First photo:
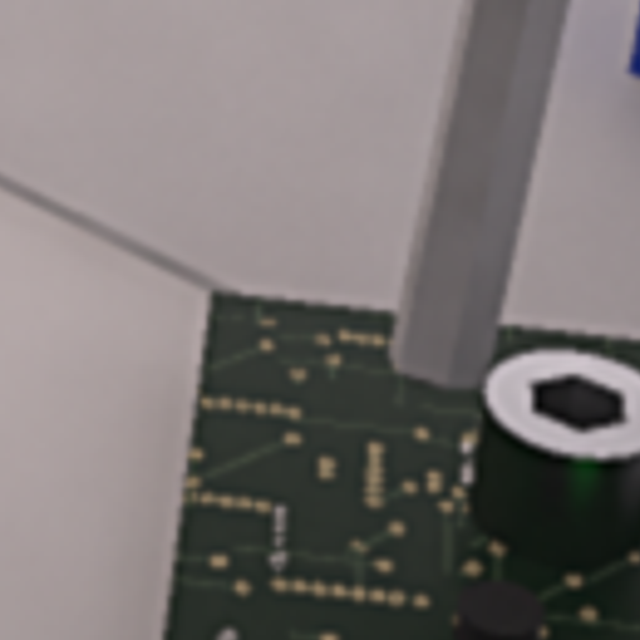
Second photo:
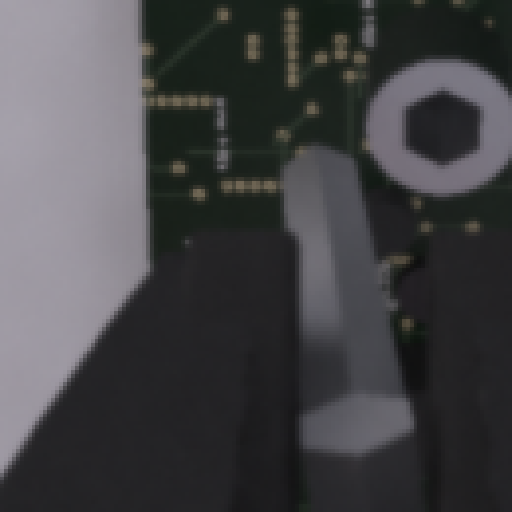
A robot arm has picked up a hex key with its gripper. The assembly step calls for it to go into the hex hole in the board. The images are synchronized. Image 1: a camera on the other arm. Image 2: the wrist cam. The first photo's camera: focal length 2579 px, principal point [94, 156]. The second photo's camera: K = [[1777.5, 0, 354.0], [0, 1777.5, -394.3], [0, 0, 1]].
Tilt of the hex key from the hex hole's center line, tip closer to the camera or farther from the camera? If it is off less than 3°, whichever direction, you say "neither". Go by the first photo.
Closer
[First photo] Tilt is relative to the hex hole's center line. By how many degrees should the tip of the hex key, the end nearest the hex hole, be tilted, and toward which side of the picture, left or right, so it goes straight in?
3° to the right
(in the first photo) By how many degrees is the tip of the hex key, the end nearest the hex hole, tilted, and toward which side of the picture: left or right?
3° to the left
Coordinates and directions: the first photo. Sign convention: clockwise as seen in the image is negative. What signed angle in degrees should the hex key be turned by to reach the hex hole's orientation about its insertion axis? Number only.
-7
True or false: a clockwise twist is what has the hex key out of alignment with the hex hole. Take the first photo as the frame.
False
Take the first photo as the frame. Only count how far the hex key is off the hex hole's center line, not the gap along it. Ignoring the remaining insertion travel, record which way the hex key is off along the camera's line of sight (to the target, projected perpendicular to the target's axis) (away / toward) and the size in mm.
Toward, 4.5 mm
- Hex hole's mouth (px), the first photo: [578, 402]
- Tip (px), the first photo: [436, 374]
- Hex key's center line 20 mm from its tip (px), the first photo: [495, 94]
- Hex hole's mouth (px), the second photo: [442, 128]
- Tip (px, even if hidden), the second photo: [320, 183]
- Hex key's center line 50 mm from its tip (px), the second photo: [365, 489]
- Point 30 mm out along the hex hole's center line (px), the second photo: [460, 368]
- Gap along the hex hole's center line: 3.1 mm
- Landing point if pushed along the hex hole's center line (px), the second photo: [321, 162]
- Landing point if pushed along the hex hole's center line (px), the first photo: [430, 412]
